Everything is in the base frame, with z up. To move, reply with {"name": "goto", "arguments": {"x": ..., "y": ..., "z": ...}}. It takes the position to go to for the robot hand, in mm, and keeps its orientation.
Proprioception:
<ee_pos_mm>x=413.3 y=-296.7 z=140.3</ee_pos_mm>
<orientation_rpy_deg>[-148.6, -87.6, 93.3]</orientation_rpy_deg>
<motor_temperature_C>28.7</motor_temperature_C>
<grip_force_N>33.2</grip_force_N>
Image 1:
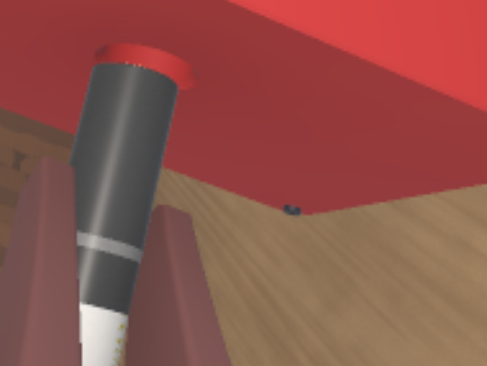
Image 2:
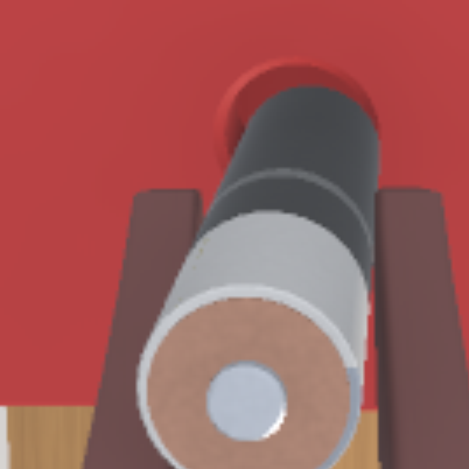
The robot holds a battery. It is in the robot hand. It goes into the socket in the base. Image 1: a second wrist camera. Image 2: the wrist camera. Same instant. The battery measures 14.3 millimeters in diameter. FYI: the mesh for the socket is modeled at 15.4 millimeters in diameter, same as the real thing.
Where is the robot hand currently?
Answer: x=413.3 y=-296.7 z=140.3
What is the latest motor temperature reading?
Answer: 28.7 C
